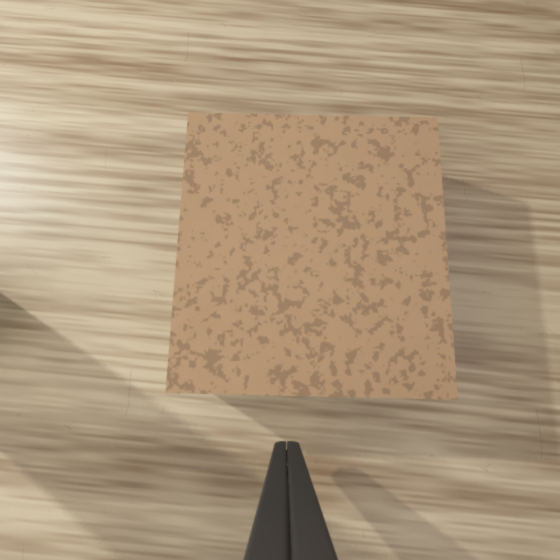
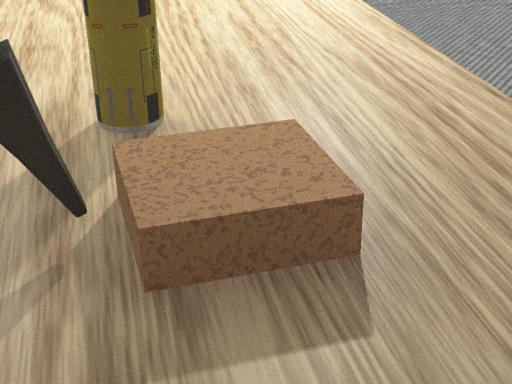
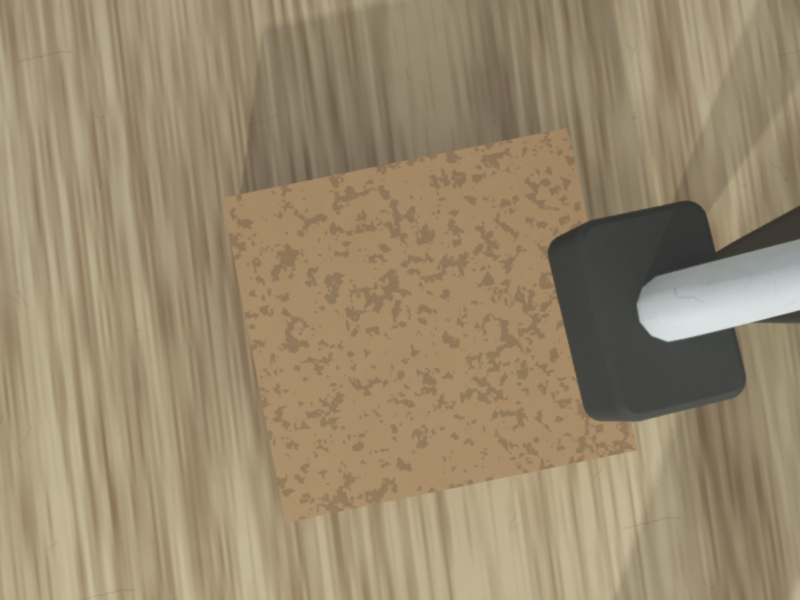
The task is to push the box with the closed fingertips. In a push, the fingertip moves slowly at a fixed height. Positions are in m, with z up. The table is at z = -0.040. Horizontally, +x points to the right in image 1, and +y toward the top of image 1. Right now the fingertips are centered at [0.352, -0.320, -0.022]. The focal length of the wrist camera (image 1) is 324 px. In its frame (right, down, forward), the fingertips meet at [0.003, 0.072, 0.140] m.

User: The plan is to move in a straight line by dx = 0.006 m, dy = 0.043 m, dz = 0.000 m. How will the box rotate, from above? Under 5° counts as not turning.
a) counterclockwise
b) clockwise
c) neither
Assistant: c
